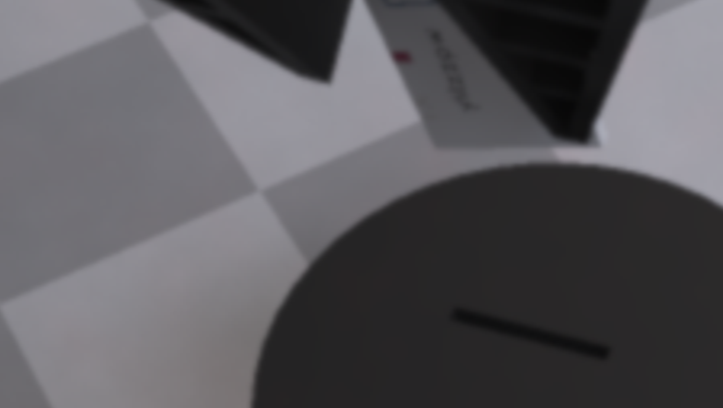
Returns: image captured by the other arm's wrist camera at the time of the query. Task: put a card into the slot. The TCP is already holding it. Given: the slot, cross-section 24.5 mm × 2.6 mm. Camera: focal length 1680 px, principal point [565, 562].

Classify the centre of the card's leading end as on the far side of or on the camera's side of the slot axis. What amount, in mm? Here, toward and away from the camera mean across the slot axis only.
0.9 mm to the far side
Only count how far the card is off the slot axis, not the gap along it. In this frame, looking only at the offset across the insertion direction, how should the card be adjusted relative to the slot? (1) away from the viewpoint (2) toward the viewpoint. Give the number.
2
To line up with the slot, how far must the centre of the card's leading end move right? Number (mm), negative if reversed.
-0.2
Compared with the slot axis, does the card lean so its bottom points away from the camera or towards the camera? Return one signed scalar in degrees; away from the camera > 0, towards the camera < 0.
-8
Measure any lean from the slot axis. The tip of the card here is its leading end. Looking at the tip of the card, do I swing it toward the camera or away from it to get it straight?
Away
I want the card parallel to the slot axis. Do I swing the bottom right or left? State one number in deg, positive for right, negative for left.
-16
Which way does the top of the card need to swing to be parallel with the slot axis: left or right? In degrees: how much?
16 degrees right
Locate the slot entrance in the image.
[529, 333]
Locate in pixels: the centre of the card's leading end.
[520, 143]
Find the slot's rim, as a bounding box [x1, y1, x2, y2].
[448, 306, 611, 360]
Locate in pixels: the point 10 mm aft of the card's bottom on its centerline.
[493, 81]
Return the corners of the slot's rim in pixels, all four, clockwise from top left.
[454, 306], [611, 347], [606, 360], [448, 319]
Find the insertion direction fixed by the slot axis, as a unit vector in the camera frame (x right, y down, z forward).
[0.02, 0.49, 0.87]
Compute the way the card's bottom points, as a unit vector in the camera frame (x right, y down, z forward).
[0.31, 0.57, 0.76]
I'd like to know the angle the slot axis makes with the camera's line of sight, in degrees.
37
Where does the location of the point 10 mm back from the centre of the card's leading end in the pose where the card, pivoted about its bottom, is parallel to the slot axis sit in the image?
[516, 85]
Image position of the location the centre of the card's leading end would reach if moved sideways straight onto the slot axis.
[518, 149]
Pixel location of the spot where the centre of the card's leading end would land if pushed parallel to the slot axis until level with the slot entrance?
[530, 328]
